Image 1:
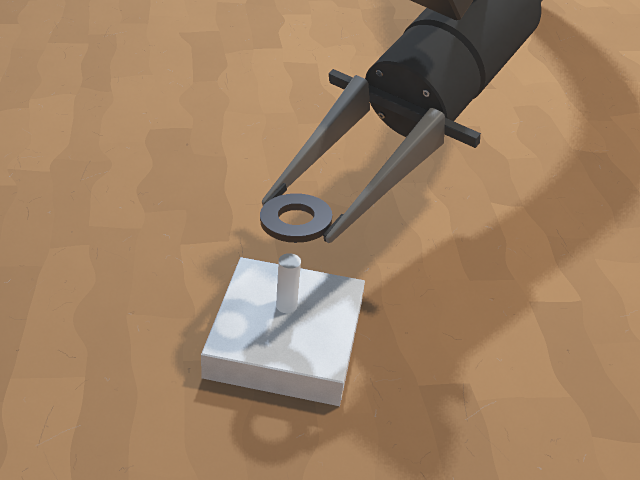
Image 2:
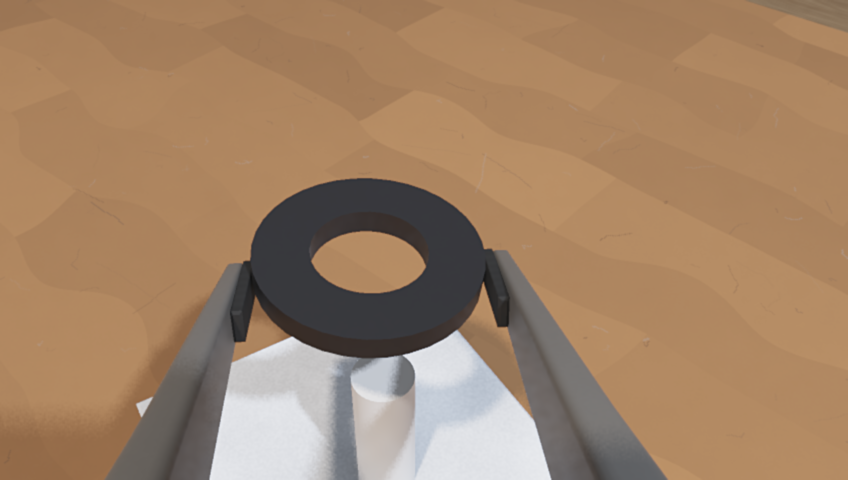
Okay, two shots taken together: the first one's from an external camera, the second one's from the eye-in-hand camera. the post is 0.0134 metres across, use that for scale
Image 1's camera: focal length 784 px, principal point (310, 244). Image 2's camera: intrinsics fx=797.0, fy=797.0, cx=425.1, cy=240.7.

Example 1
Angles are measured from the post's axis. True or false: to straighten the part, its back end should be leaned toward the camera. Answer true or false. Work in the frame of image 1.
true
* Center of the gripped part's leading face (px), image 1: (296, 220)
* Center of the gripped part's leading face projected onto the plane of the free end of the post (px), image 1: (293, 261)
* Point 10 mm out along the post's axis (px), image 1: (290, 248)
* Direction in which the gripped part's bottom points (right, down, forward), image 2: [-0.09, 0.74, 0.67]
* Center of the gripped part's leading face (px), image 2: (368, 270)
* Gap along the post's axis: 3.13 cm
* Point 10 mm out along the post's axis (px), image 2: (381, 343)
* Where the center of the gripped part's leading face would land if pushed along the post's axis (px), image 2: (374, 378)
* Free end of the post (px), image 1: (289, 260)
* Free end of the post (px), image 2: (383, 375)
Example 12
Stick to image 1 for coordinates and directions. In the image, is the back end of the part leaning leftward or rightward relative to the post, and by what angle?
Leftward, 3°
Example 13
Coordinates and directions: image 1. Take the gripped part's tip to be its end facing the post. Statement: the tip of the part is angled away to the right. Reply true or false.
true
